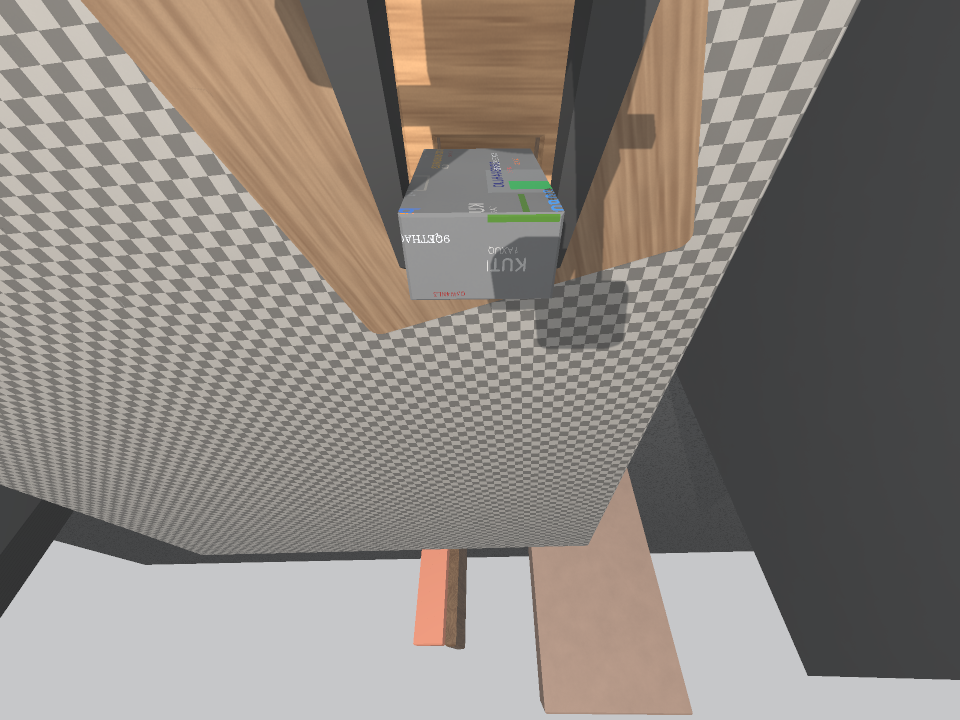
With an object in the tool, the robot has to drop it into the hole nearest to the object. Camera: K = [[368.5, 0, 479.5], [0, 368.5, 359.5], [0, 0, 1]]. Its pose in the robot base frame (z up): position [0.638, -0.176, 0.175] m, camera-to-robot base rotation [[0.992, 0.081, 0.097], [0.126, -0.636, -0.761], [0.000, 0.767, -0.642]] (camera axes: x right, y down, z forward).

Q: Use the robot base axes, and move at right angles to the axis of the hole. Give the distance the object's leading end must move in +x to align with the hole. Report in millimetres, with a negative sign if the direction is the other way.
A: +5.1
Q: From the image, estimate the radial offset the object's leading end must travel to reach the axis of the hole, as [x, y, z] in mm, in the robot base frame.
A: [5.1, 0.4, 0.0]
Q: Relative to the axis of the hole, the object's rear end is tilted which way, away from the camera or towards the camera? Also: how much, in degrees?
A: 9 degrees towards
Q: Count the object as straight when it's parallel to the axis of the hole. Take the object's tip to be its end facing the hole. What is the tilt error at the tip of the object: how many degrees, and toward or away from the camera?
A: 9° away from the camera
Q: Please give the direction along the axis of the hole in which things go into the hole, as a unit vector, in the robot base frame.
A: [0.00, 0.00, -1.00]
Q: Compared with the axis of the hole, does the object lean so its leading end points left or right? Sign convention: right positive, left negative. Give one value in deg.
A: -1
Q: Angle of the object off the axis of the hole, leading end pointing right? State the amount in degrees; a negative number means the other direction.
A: -1
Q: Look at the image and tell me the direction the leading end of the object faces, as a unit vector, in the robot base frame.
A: [0.00, -0.15, -0.99]
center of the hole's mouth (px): (487, 171)
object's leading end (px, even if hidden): (477, 182)
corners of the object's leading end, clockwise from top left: (426, 150), (527, 150), (523, 210), (431, 211)
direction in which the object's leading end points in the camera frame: [-0.02, -0.66, 0.75]
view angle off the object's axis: 16 degrees
